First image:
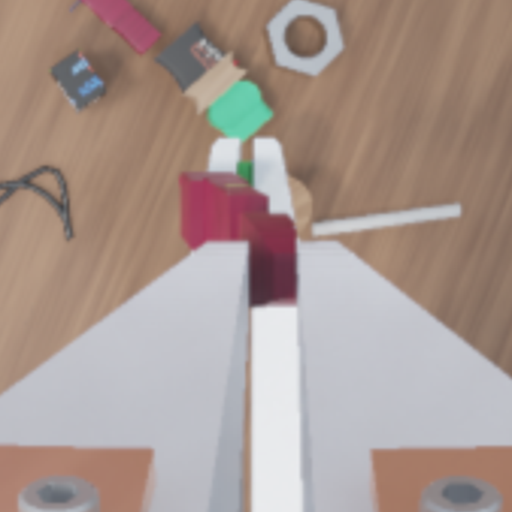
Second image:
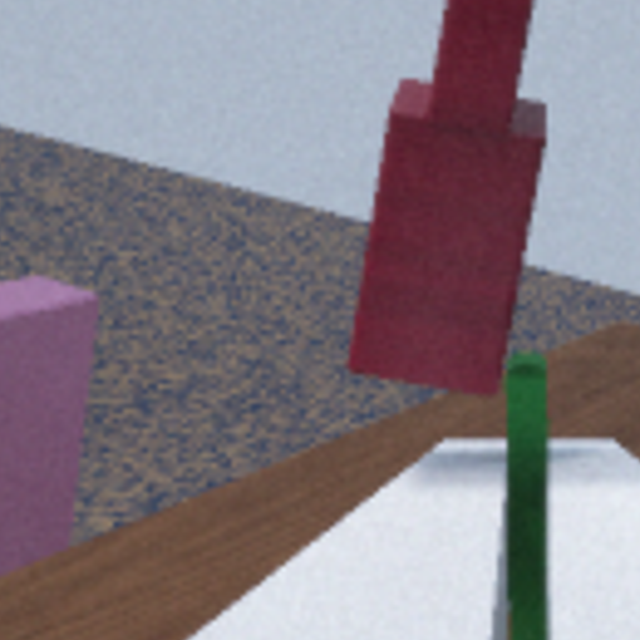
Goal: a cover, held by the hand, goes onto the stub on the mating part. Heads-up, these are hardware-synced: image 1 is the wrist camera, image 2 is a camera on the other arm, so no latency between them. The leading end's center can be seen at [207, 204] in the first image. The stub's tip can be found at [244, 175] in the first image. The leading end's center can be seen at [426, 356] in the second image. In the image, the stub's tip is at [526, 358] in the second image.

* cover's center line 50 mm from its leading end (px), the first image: [245, 239]
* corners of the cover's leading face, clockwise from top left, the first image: [179, 171], [234, 170], [234, 236], [180, 237]
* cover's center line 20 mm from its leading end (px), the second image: [474, 88]
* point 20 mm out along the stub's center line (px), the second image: [524, 93]
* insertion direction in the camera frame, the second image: [0.01, 0.97, 0.22]
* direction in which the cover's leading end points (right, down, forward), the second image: [-0.18, 0.93, 0.31]
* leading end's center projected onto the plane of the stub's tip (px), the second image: [427, 377]
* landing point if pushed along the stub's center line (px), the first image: [207, 204]
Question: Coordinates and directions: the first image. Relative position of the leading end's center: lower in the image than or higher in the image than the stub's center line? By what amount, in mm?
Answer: lower, 5.7 mm
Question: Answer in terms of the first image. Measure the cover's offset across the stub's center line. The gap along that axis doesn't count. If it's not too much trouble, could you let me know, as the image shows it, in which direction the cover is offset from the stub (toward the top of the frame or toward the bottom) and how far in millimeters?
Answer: Toward the bottom of the frame, 5.7 mm
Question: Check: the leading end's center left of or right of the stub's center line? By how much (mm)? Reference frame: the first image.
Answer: left, 7.2 mm
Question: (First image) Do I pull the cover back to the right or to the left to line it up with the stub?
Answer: right
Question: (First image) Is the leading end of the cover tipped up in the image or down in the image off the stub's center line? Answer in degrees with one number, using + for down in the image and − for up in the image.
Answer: -5.1
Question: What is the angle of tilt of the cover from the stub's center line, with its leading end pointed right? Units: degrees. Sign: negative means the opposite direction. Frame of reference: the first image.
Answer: -10.9
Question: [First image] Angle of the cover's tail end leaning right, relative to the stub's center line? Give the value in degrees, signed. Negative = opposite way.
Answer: 10.9
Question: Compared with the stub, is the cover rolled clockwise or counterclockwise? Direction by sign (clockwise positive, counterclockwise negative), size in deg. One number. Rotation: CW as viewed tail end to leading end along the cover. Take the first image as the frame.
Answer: -0.6
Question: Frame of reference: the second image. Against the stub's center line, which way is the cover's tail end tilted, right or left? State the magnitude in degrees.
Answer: right, 10.7°
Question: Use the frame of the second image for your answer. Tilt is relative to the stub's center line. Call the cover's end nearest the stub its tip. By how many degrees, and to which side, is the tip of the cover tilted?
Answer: 10.7° to the left
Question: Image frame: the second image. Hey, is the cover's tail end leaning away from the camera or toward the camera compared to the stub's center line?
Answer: toward
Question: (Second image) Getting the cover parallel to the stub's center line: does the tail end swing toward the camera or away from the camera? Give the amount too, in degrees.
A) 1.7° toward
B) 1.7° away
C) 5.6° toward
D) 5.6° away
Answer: D
